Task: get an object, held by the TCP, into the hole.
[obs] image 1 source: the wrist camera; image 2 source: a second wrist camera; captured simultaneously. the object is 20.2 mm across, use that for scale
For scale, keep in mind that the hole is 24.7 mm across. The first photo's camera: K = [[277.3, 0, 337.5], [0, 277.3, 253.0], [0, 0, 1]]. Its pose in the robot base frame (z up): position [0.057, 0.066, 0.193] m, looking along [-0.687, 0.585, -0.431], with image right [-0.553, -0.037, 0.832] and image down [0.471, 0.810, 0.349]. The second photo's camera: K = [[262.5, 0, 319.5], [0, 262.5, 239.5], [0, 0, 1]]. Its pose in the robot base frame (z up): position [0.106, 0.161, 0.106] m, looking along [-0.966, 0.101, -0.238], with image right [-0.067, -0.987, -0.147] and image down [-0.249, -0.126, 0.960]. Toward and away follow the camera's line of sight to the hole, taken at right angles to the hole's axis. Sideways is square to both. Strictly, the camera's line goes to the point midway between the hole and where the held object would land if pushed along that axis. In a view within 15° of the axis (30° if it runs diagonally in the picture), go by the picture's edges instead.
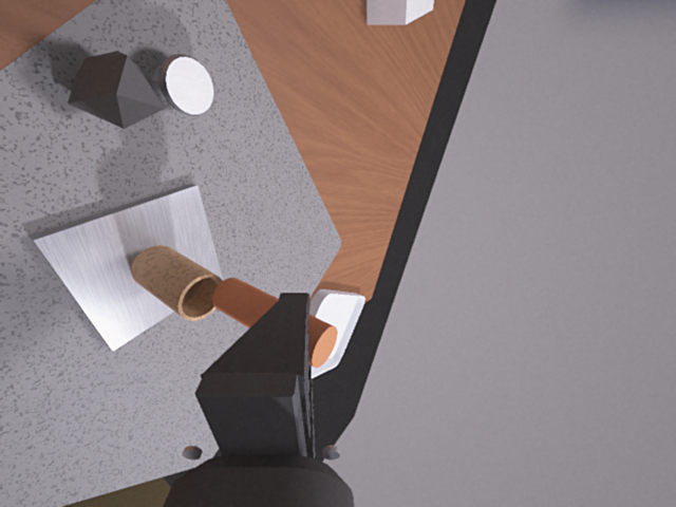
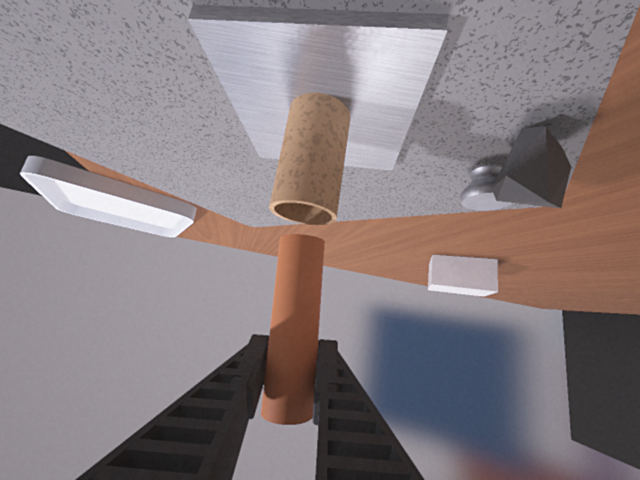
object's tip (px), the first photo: x=228, y=293
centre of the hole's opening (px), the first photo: x=203, y=297
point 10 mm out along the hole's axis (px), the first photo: x=214, y=305
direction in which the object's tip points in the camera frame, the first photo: [-0.83, -0.28, 0.47]
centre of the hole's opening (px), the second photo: x=303, y=214
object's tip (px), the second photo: x=302, y=240
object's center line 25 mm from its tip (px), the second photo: x=297, y=296
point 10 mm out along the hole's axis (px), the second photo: x=299, y=236
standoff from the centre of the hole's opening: 8.8 mm
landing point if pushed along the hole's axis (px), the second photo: x=305, y=221
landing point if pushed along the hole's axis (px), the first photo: x=218, y=287

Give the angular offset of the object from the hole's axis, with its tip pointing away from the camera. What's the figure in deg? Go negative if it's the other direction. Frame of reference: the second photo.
1

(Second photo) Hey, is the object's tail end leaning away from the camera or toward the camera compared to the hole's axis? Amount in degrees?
1° toward

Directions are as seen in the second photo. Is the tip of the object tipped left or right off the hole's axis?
left

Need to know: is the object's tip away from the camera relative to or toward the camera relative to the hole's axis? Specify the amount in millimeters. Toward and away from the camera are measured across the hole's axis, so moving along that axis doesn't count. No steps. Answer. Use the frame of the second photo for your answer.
10.0 mm away

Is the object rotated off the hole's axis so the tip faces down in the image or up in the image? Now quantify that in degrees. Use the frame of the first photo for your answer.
2° down

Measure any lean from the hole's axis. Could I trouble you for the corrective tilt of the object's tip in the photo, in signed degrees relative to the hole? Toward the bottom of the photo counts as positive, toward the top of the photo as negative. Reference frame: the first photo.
-2°

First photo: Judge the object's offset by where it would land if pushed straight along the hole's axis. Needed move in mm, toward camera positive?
4.7 mm
